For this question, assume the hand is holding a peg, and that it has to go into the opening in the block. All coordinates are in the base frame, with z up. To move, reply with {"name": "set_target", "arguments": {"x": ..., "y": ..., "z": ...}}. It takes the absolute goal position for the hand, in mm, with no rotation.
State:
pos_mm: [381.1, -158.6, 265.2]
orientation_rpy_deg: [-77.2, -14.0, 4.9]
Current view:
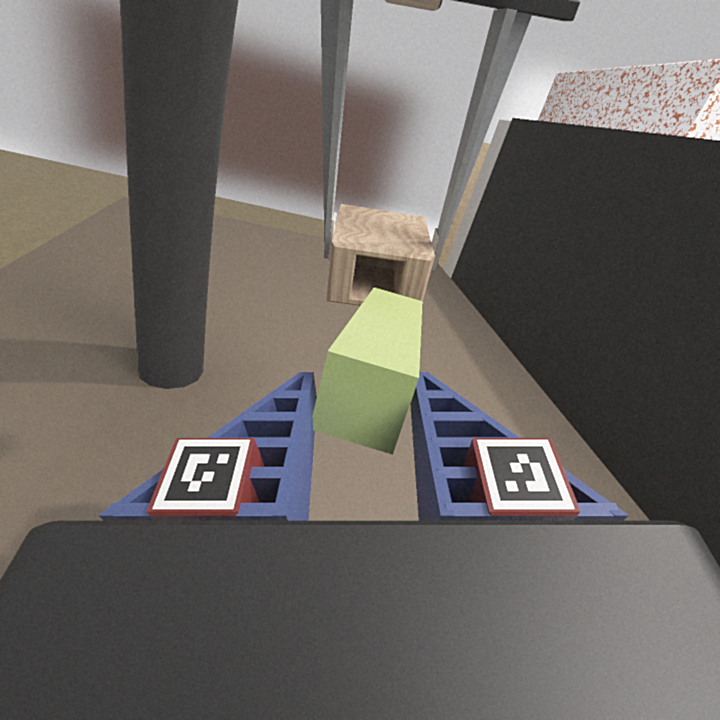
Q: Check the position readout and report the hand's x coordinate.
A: 381.1
